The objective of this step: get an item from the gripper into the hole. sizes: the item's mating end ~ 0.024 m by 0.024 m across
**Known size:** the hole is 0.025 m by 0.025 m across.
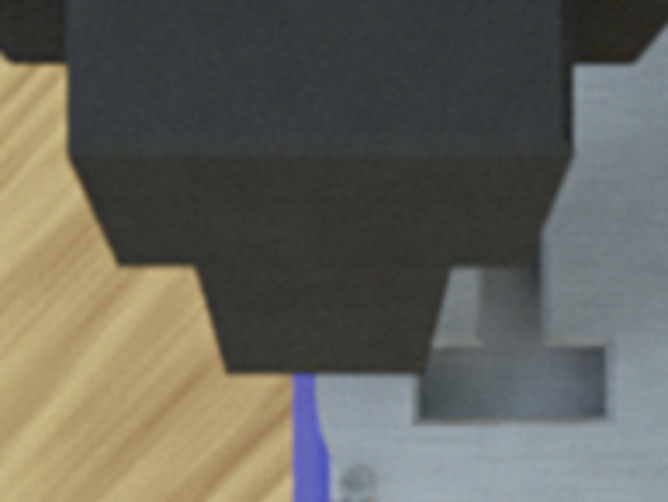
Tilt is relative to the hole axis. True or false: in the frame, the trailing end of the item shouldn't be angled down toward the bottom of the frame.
False

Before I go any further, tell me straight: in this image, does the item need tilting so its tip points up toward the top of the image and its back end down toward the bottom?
Yes

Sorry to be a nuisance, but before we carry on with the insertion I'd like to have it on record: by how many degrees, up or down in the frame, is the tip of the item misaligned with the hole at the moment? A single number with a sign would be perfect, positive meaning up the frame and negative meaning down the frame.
-2.6°

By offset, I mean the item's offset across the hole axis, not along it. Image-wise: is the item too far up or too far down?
Too far up

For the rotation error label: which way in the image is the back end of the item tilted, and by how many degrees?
Right, 3.0°

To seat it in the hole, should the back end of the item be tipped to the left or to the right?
left

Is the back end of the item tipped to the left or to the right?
right

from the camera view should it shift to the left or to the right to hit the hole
to the right
